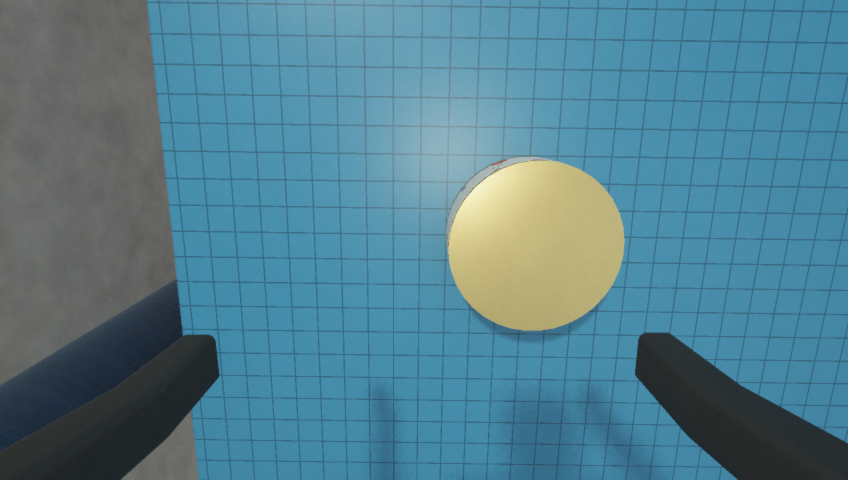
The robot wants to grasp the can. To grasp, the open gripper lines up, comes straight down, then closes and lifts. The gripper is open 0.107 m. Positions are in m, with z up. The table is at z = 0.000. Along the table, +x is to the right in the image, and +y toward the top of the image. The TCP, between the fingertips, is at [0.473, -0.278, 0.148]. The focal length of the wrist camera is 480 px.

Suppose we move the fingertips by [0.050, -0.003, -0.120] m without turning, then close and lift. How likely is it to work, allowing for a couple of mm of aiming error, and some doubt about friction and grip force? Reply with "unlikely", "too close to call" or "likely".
likely

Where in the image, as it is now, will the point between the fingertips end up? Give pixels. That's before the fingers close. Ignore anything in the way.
[527, 251]

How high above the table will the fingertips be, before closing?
0.028 m
